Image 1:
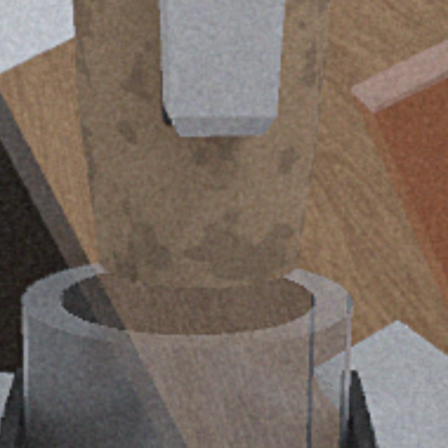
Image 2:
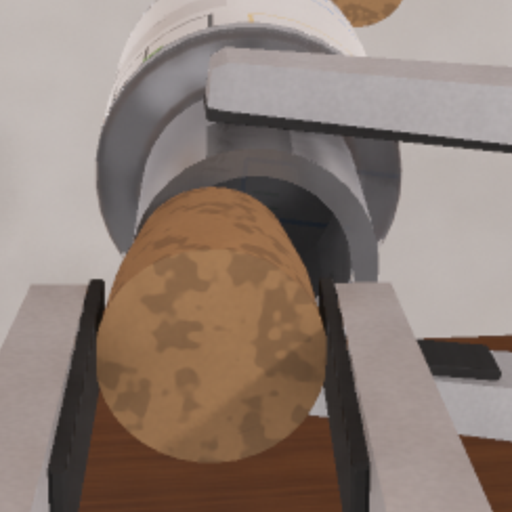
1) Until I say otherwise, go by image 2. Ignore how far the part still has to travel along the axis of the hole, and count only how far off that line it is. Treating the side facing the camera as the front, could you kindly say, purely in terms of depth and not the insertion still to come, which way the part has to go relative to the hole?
Toward the back

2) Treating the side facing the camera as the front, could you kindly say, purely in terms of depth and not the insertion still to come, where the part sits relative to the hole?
In front of it

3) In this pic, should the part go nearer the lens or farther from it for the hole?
Farther

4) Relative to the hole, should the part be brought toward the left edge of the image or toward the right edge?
It should be brought toward the right edge.

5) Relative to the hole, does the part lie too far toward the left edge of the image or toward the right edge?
It lies too far toward the left edge.

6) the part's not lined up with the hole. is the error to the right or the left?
to the left
